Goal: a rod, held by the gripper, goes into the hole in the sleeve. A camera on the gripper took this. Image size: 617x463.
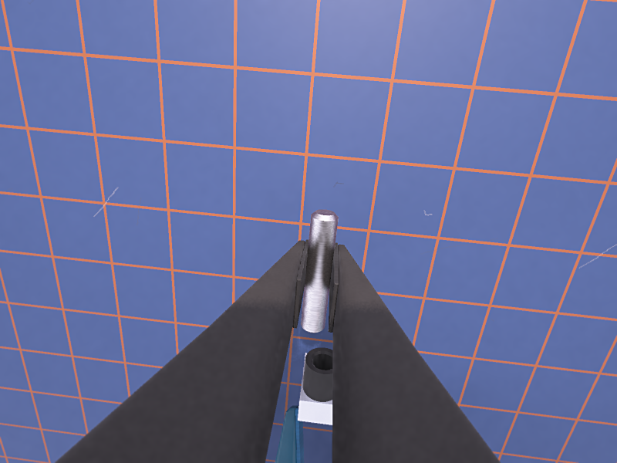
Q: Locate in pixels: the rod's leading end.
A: [312, 327]
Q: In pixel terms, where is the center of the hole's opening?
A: [324, 360]
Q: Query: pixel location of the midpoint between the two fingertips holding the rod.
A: [319, 260]
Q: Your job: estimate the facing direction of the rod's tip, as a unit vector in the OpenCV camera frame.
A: [-0.09, 0.93, 0.37]
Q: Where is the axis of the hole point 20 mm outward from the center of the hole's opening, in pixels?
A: [328, 320]
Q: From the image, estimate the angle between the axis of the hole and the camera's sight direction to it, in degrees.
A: 49
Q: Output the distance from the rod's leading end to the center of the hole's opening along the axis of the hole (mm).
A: 20
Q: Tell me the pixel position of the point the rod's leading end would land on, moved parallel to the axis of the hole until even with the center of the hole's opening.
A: [308, 368]
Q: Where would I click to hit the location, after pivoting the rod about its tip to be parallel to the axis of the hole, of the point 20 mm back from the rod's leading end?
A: [317, 282]
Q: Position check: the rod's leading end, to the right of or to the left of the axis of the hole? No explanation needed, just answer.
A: Left
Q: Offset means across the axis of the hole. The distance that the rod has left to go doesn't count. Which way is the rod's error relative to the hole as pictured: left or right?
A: Left
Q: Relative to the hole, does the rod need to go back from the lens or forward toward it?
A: Back from the lens, 6 mm.
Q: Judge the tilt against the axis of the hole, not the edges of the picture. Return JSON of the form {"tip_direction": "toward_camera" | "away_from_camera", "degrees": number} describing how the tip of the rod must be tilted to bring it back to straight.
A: {"tip_direction": "toward_camera", "degrees": 2}
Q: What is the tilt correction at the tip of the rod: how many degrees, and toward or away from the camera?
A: 2° toward the camera
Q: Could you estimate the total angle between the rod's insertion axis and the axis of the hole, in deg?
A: 2
